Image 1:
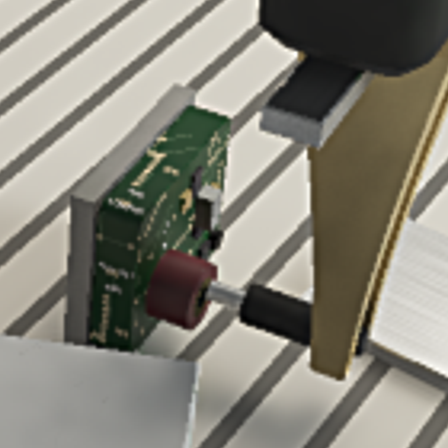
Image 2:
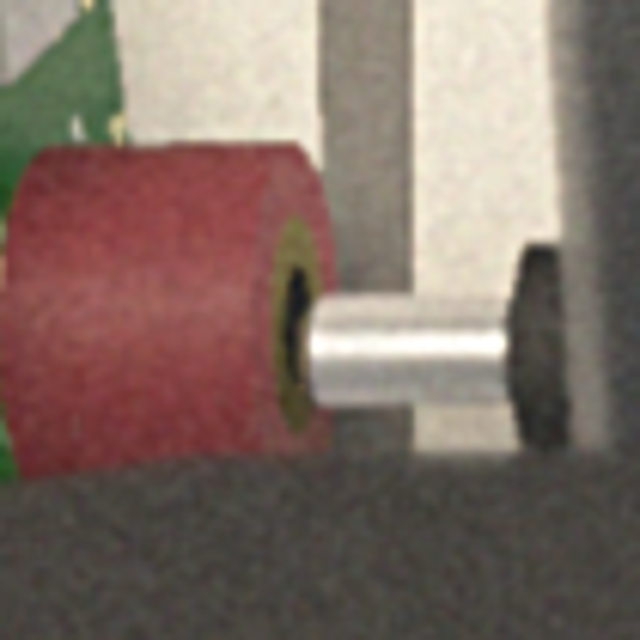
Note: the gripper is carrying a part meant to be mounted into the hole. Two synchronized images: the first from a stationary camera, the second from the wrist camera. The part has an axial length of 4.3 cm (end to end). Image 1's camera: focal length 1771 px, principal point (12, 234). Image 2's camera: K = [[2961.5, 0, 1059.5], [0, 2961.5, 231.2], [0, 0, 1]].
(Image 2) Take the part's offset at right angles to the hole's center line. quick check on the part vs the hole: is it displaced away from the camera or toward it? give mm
toward the camera, 3.1 mm
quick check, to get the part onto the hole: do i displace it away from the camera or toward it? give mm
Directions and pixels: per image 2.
away from the camera, 3.1 mm
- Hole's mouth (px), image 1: (202, 297)
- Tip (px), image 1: (207, 289)
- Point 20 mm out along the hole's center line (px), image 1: (273, 323)
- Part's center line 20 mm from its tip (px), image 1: (279, 314)
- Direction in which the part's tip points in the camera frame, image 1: [-0.87, -0.31, 0.39]
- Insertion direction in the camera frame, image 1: [-0.87, -0.32, 0.38]
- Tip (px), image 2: (307, 351)
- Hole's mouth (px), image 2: (297, 325)
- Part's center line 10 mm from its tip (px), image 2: (508, 350)
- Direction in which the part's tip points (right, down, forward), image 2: [-1.00, 0.01, 0.00]
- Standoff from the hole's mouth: 1.2 mm
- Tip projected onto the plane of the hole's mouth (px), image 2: (282, 351)
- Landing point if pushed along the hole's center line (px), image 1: (203, 287)
